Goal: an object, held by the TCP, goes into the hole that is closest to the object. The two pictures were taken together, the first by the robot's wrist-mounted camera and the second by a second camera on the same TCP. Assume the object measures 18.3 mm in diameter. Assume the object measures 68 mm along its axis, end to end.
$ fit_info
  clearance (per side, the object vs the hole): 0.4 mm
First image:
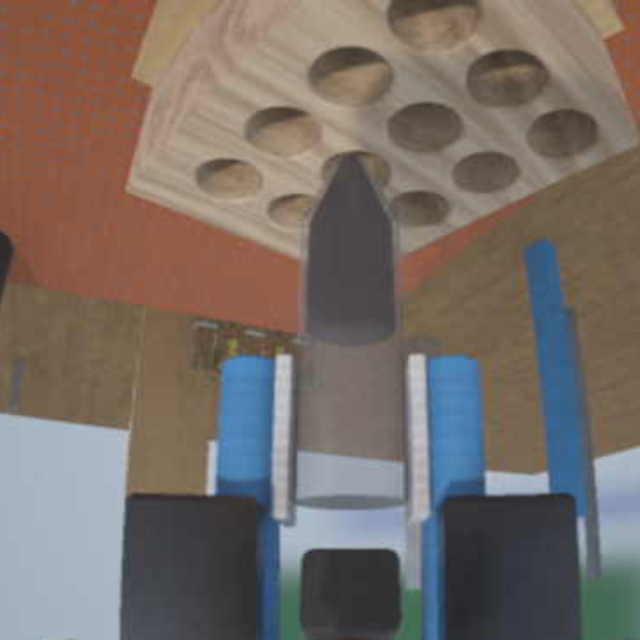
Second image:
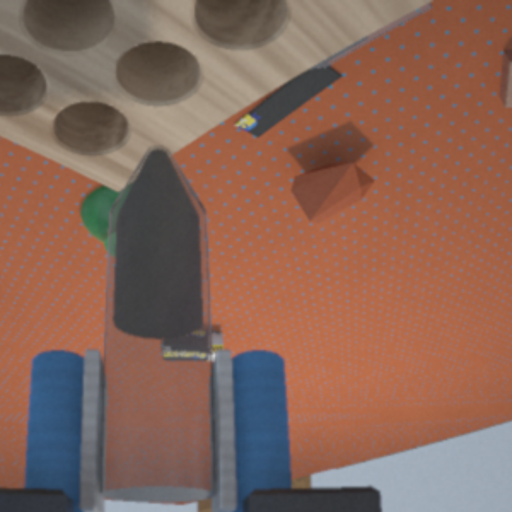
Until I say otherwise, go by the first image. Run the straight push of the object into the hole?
Yes. It's lined up and straight, so slide it straight in.
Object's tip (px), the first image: [350, 158]
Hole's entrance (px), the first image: [350, 80]
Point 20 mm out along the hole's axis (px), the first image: [350, 143]
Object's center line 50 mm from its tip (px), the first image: [350, 394]
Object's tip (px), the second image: [158, 152]
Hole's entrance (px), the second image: [158, 75]
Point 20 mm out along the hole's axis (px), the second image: [158, 137]
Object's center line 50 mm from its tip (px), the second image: [158, 386]
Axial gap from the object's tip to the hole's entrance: 24.2 mm
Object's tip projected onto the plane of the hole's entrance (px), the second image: [158, 74]
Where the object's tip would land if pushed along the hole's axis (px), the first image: [350, 80]
